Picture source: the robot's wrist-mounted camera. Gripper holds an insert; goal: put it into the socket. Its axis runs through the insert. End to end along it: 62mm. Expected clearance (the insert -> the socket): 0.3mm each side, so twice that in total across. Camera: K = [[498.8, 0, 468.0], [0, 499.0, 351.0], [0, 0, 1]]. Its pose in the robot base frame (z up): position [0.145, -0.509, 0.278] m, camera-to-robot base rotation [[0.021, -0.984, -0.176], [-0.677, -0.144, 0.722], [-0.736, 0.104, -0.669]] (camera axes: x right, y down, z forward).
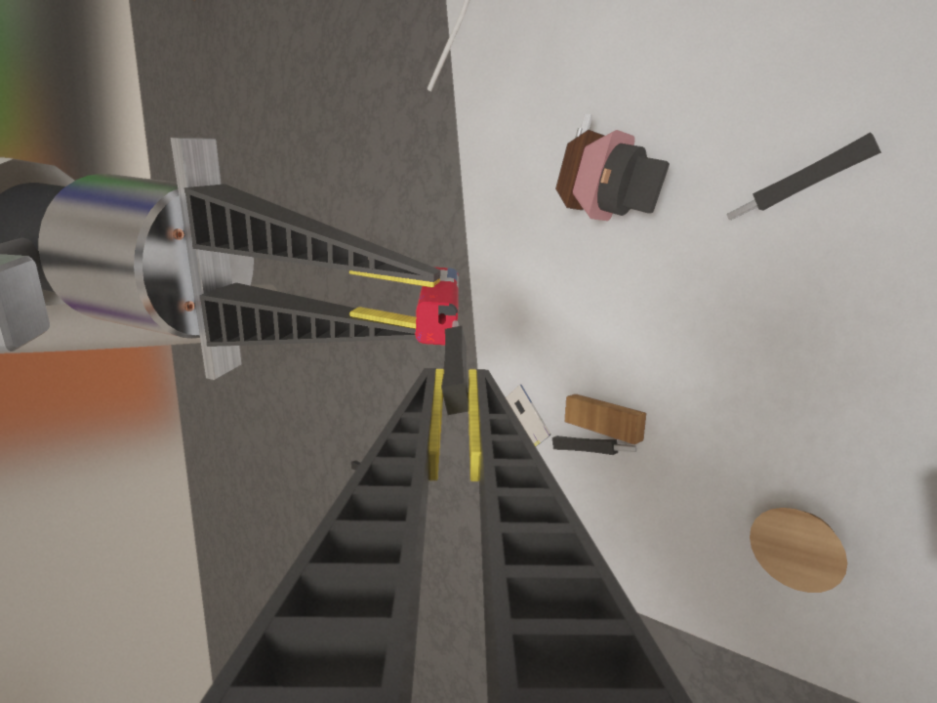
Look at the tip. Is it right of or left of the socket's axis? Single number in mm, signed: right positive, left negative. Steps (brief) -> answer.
Tip at (455, 325), socket at (442, 318)
Gap along the axis ≈ 0.5 mm
Pushed straight in, it lands at (455, 324)
Its miss has a component of 14.1 px right
Scale that way ≈ 2.59 px/mm
Offset = 14.1 / 2.59 = 5.4 mm
So: 5.4
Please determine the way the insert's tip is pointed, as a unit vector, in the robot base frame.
[0.20, 0.74, -0.64]
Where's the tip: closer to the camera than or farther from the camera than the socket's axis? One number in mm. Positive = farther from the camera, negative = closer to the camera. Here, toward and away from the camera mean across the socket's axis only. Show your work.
Tip at (455, 325), socket at (442, 318)
Gap along the axis ≈ 0.5 mm
Pushed straight in, it lands at (455, 324)
Its miss has a component of 5.1 px farther from the camera
Scale that way ≈ 2.43 px/mm
Offset = 5.1 / 2.43 = 2.1 mm
So: 2.1
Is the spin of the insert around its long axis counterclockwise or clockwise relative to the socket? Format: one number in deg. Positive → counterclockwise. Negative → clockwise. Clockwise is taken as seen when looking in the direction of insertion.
15
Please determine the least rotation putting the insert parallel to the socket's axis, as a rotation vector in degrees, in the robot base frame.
[0, -1, -1]
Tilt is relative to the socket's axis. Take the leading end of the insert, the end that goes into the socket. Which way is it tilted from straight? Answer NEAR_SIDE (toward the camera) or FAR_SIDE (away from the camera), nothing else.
FAR_SIDE
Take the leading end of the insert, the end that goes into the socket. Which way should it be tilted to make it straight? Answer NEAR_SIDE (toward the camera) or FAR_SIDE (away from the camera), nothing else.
NEAR_SIDE
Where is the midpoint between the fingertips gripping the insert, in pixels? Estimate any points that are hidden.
(456, 381)
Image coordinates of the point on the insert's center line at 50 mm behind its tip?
(455, 380)
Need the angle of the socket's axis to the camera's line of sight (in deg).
20 degrees
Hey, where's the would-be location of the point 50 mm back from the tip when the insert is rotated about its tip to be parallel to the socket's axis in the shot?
(454, 385)
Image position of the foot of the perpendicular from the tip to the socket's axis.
(441, 319)
